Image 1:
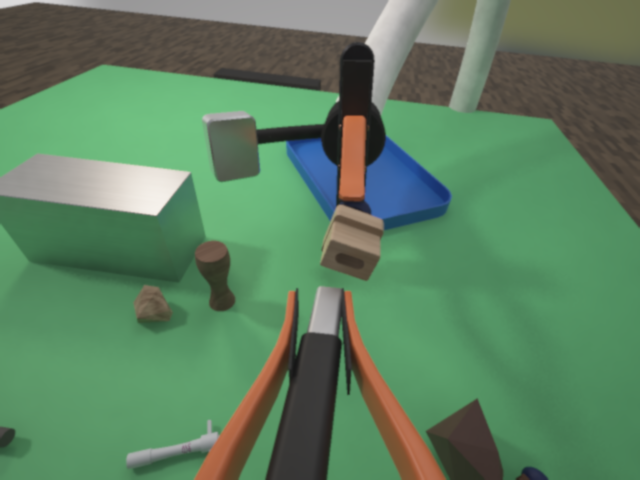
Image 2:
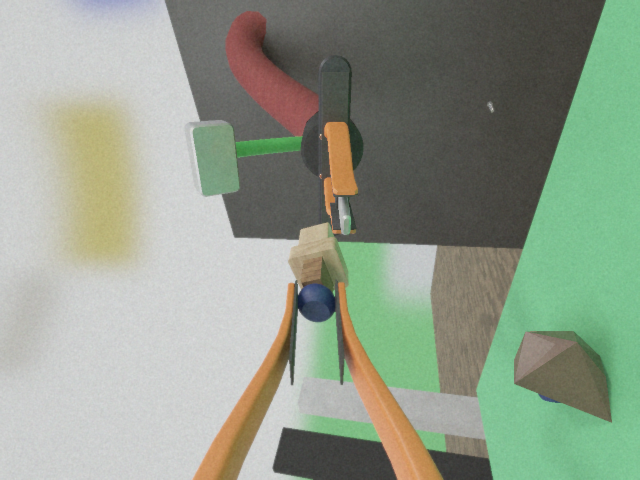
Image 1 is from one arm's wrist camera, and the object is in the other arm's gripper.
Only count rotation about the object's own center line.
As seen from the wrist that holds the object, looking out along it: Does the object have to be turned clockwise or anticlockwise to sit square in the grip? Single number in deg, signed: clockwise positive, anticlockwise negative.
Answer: 18
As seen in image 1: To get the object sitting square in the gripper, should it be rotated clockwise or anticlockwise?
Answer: anticlockwise
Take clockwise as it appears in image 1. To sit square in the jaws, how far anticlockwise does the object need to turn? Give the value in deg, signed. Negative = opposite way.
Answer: 18
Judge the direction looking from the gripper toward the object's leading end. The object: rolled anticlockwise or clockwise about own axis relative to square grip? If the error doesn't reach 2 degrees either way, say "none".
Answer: anticlockwise
